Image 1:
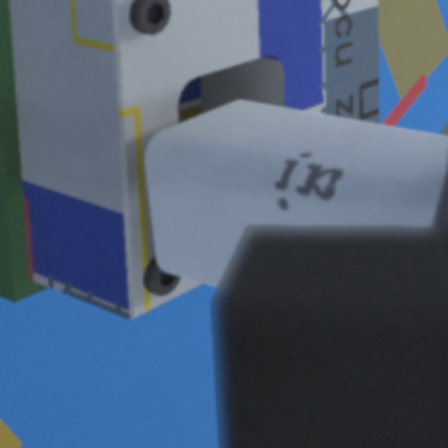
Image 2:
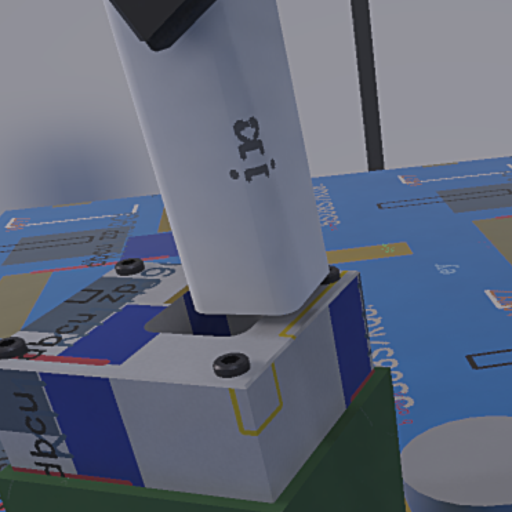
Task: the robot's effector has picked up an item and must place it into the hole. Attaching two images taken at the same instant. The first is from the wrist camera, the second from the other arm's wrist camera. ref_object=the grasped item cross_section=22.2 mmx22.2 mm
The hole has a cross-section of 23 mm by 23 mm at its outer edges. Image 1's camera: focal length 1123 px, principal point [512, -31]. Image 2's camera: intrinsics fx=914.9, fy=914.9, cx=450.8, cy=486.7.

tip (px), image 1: [206, 183]
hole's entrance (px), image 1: [235, 134]
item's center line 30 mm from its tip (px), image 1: [358, 219]
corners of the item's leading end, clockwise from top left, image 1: [141, 138], [251, 94], [263, 223], [158, 280]
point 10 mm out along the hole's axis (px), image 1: [281, 146]
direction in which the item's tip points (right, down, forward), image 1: [-0.85, -0.07, 0.52]
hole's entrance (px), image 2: [216, 309]
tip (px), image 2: [264, 289]
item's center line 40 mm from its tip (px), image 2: [211, 77]
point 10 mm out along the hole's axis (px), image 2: [204, 261]
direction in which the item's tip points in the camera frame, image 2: [0.11, 0.80, 0.60]
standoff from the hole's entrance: 2.7 mm
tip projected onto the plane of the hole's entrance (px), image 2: [266, 301]
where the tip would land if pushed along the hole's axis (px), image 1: [194, 180]

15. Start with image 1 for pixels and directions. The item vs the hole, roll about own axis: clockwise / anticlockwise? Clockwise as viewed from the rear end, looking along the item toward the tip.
anticlockwise

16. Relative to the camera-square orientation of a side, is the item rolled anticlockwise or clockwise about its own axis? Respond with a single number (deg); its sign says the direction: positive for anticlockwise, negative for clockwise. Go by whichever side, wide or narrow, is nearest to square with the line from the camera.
30

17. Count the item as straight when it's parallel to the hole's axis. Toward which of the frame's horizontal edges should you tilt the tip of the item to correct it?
Toward the top edge

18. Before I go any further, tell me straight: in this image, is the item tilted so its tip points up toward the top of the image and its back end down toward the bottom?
No

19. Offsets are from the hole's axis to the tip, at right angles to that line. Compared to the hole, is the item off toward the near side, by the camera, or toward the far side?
Toward the near side, 5.5 mm.

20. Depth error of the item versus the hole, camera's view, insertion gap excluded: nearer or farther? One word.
nearer

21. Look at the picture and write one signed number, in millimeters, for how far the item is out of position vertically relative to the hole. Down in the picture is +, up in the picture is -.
+8.4 mm

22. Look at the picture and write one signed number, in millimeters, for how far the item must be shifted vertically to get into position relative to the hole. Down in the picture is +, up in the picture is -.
-8.4 mm
